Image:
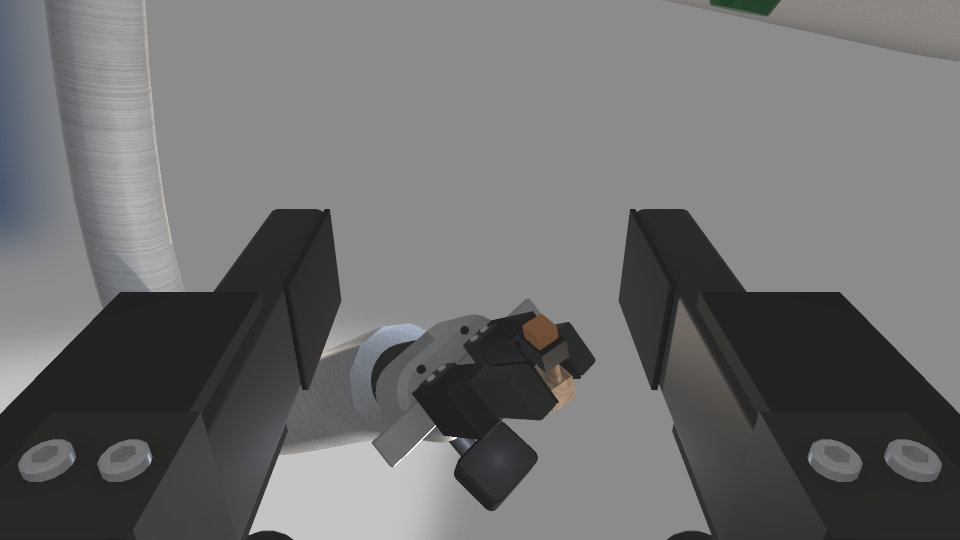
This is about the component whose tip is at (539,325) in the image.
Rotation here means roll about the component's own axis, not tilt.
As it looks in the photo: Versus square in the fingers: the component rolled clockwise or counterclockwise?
clockwise
